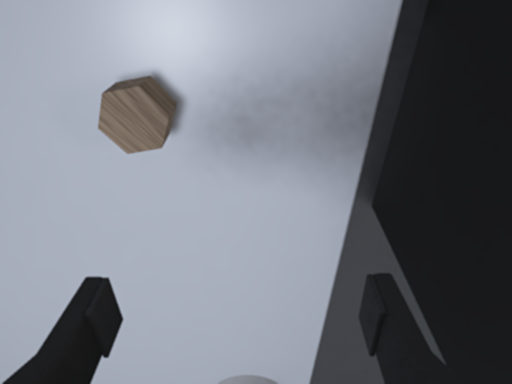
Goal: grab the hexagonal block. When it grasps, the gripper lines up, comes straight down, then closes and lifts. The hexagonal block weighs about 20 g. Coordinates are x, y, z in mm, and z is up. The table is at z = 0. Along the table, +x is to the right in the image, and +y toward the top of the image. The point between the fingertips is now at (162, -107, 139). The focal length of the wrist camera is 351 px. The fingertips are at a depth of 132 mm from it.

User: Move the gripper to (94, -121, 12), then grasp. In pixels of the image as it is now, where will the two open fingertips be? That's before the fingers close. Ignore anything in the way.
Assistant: (86, 168) and (216, 166)

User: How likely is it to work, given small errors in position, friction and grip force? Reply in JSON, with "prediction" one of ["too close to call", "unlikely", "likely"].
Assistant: {"prediction": "unlikely"}

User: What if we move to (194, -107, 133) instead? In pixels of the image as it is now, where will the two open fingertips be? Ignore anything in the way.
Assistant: (205, 286) and (442, 283)

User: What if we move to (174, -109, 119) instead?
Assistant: (163, 263) and (379, 261)
